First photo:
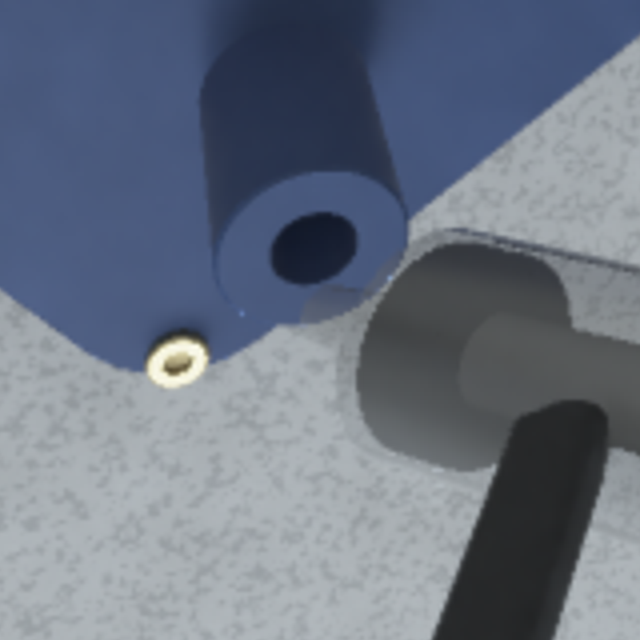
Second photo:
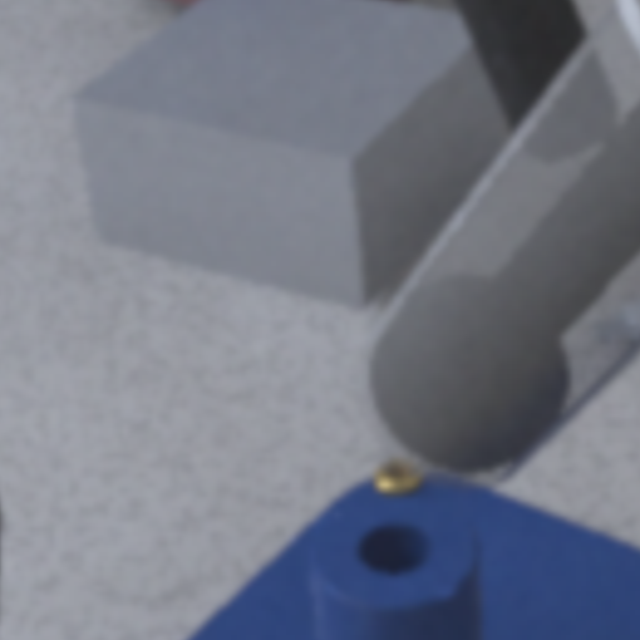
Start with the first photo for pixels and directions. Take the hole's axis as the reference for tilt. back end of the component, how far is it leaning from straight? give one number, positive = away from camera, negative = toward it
-11°

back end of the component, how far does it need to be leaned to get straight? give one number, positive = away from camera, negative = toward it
+11°

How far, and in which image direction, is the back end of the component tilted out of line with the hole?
33° to the right

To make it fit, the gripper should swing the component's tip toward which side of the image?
Right

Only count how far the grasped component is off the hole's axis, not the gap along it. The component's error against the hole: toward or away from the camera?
Toward
